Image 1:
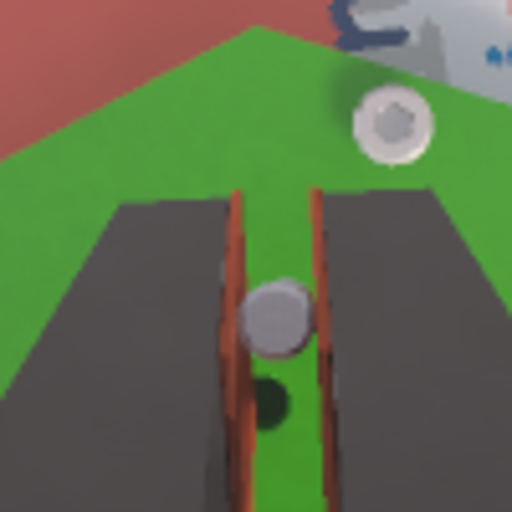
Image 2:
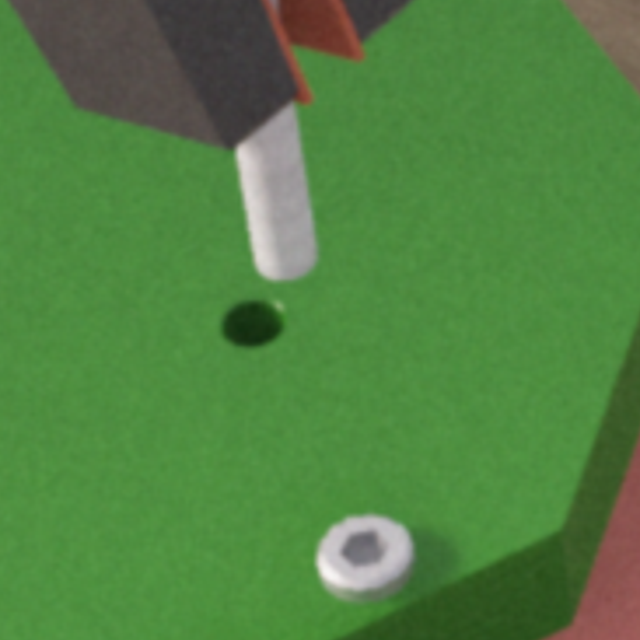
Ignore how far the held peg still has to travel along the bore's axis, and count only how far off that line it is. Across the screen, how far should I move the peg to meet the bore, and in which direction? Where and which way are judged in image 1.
2 mm to the left
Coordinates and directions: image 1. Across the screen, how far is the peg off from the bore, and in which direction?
2 mm to the right
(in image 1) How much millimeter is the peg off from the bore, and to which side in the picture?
2 mm to the right
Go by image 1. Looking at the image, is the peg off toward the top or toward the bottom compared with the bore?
It's off toward the top of the image.
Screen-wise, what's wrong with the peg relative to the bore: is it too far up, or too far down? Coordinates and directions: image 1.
It's too far up on the screen.
